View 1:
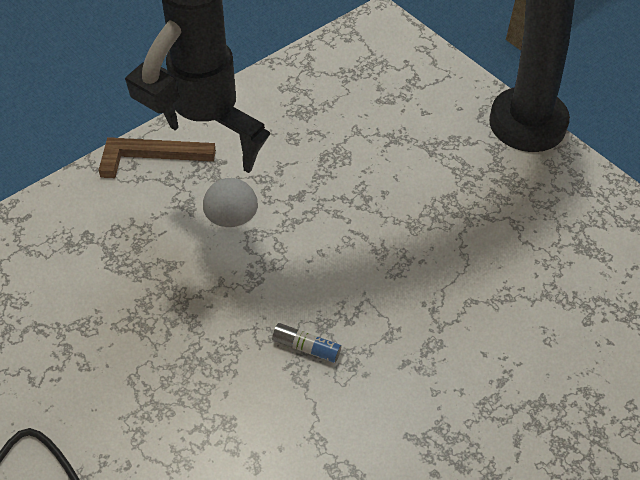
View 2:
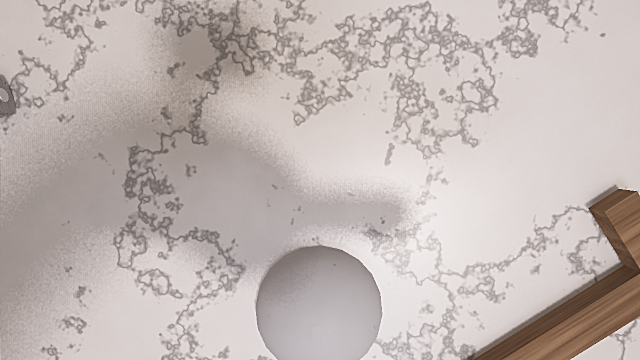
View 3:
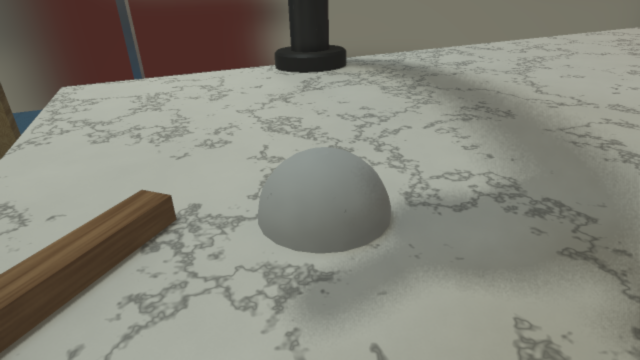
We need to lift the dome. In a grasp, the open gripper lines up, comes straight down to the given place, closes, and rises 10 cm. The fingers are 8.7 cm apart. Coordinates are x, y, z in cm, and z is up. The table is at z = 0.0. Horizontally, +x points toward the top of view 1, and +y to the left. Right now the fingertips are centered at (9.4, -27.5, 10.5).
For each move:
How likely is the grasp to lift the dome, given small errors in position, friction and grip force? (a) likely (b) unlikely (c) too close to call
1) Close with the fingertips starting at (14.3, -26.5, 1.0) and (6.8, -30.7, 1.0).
a
